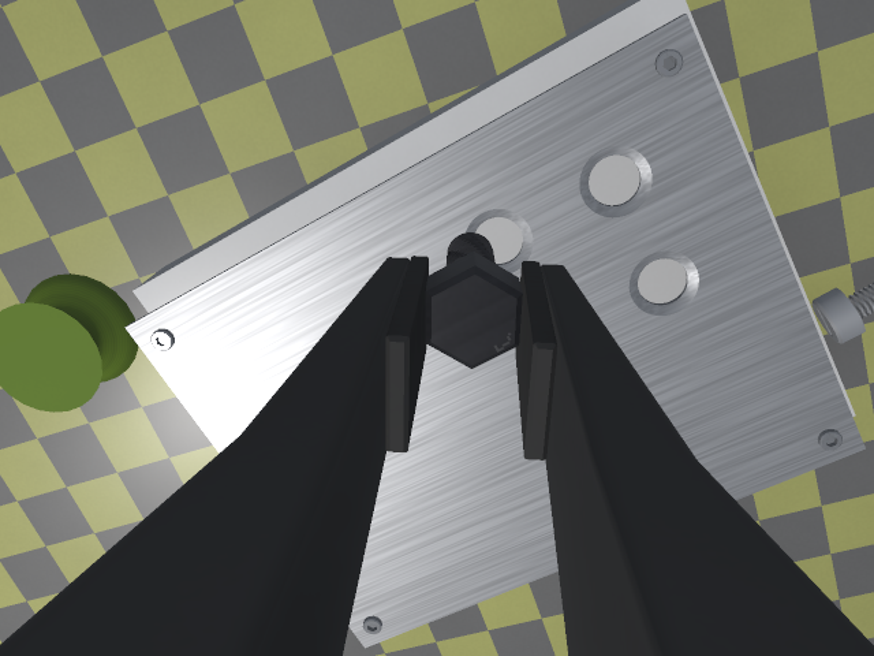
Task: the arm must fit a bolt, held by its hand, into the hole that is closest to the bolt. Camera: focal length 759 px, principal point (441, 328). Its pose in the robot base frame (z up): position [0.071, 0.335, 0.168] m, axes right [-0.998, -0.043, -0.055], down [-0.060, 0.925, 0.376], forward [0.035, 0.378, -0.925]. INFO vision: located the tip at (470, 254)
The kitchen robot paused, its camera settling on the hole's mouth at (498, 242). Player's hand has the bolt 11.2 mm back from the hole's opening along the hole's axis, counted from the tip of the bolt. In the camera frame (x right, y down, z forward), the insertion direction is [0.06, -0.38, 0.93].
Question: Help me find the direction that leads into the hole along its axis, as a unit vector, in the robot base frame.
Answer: [0.00, 0.00, -1.00]

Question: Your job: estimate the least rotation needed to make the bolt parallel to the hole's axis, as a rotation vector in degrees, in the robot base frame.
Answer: [-1, 2, 0]

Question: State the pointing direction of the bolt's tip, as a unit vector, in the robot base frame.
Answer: [0.03, 0.01, -1.00]

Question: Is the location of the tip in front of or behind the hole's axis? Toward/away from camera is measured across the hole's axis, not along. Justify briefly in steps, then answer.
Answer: Tip at (470, 254), hole at (498, 242)
Gap along the axis ≈ 11.2 mm
Pushed straight in, it lands at (471, 236)
Its miss has a component of 6.2 px toward the viewer
Scale that way ≈ 5.36 px/mm
Offset = 6.2 / 5.36 = 1.2 mm
So: In front

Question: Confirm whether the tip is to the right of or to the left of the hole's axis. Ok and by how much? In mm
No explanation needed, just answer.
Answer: Left, 4.9 mm

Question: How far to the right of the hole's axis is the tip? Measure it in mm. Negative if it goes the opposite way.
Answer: -4.9

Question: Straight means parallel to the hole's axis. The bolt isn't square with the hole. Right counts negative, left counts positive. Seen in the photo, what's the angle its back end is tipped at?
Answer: -2°

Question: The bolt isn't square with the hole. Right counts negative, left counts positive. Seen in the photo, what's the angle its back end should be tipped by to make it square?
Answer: 2°

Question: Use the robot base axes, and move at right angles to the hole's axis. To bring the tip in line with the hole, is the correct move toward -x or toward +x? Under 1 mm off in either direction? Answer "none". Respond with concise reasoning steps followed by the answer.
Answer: Move to the right ≈ 4.9 mm, along [-1.00, -0.05, 0.00]
Move away from the viewer ≈ 1.2 mm, along [-0.05, 1.00, 0.00]
x: 4.9 × -1.0 + 1.2 × -0.05 = -5.0 mm
So: -x

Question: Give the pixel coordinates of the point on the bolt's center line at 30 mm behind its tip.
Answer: (473, 317)

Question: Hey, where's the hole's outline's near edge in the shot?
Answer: (498, 218)

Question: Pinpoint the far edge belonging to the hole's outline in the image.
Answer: (498, 266)

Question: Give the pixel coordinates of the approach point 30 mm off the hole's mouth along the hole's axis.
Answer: (501, 299)

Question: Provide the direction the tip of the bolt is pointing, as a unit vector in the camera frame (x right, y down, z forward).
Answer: [0.02, -0.36, 0.93]

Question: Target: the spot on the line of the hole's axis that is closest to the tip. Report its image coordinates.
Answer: (499, 261)
